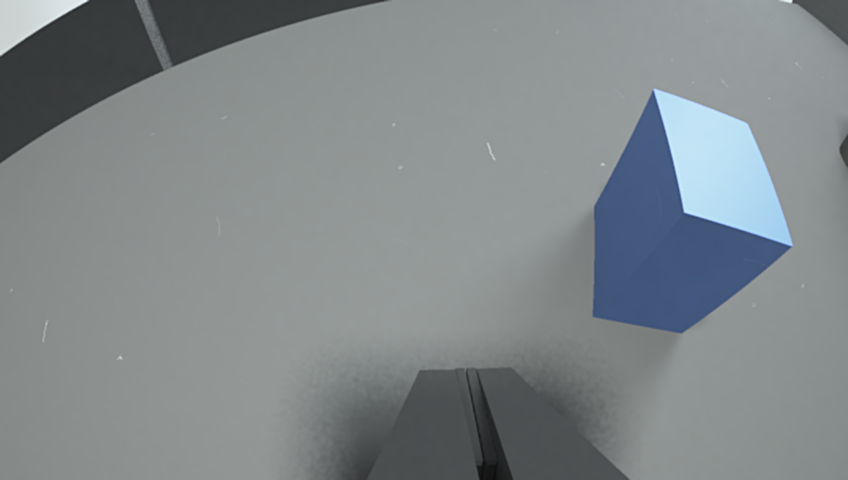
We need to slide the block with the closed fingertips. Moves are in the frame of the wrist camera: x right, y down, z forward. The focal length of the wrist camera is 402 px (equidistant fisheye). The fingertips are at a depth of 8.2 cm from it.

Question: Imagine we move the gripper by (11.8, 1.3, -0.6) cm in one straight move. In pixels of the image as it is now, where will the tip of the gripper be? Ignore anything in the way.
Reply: (823, 386)

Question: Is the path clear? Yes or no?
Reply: Yes

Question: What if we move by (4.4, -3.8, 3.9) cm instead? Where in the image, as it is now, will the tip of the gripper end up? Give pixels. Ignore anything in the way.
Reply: (588, 226)

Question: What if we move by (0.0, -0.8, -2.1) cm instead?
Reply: (474, 400)
